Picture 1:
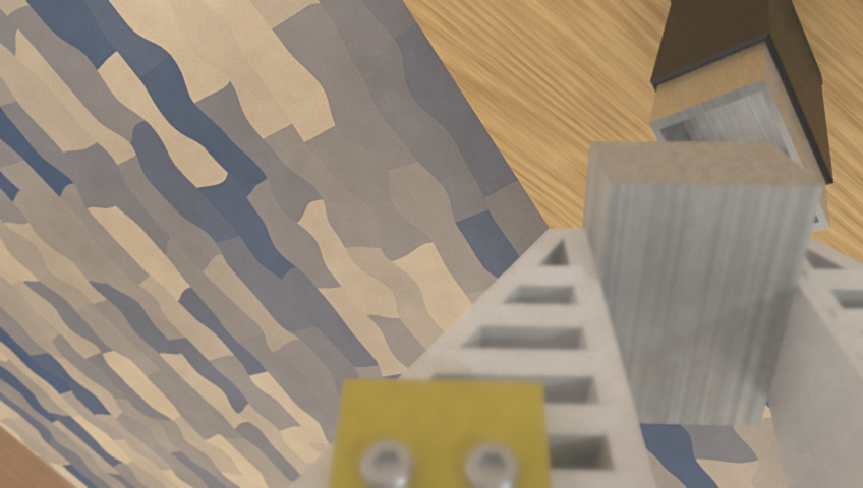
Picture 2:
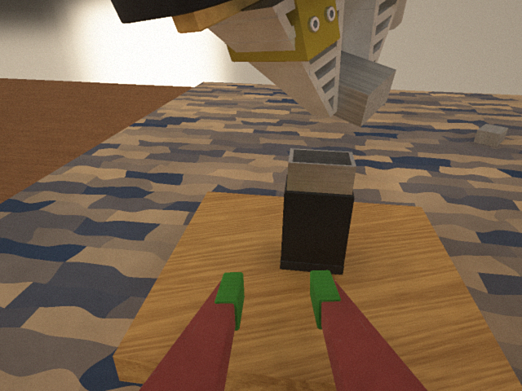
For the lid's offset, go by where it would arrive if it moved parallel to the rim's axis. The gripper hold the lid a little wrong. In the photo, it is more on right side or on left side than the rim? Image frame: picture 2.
Right side

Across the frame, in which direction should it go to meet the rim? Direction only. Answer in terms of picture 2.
left

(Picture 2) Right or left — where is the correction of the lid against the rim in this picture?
Left

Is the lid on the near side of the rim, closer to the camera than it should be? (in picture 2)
No

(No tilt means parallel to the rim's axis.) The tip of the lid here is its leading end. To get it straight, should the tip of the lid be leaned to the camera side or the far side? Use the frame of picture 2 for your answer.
Lean it 21° to the camera side.

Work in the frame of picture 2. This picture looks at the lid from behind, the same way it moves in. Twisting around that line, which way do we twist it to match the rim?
Counterclockwise.

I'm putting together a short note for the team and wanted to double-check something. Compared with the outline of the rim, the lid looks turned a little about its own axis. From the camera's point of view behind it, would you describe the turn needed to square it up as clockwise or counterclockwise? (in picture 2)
Counterclockwise

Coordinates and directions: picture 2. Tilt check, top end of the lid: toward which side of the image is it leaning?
Right

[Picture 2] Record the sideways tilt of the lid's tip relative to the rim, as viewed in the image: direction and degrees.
Left, 3°
